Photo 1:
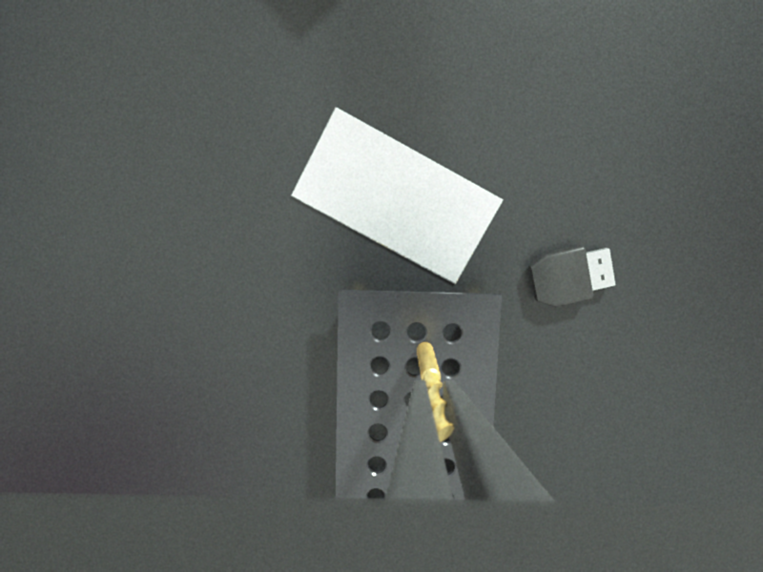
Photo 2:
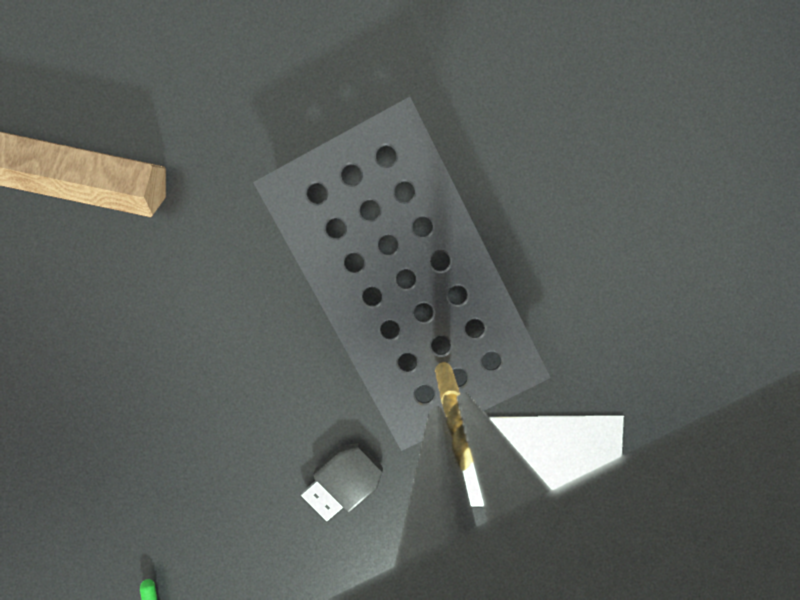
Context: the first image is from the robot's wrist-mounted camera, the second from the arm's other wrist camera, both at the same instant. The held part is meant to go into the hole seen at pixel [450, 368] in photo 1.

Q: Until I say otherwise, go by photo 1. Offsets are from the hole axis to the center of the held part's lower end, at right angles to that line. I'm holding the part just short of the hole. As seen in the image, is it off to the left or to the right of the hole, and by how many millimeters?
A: To the left, 7 mm
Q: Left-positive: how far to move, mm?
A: -7 mm
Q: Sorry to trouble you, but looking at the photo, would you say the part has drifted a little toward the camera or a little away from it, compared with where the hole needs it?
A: toward
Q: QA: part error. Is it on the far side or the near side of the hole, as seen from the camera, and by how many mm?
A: Near side, 10 mm
